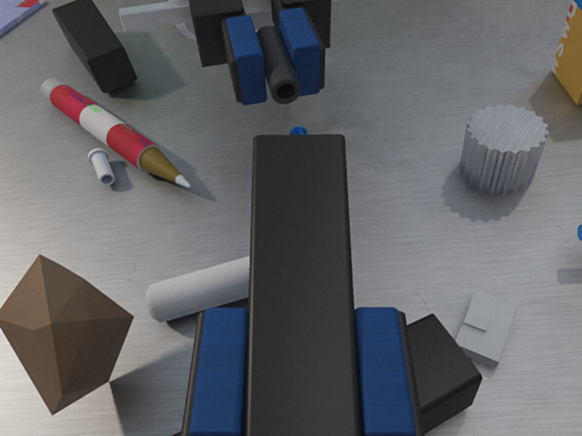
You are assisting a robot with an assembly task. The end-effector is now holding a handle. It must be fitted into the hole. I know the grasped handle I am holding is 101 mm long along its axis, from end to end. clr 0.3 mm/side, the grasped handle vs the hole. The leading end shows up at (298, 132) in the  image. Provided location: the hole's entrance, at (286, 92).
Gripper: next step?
Tilt the handle's back end 12 deg to the right, pivoting on its leading end. Shift the handle 2 mm toward the viewer. Then push it straight in.
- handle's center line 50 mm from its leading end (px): (300, 255)
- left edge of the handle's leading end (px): (290, 133)
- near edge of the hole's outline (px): (283, 85)
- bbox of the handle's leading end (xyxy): [290, 125, 307, 138]
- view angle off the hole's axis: 38 deg
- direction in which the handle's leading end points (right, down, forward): [0.00, -0.79, 0.61]
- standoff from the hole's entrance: 20 mm
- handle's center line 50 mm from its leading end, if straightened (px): (338, 249)
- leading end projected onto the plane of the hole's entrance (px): (286, 96)
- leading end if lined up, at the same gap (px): (298, 128)
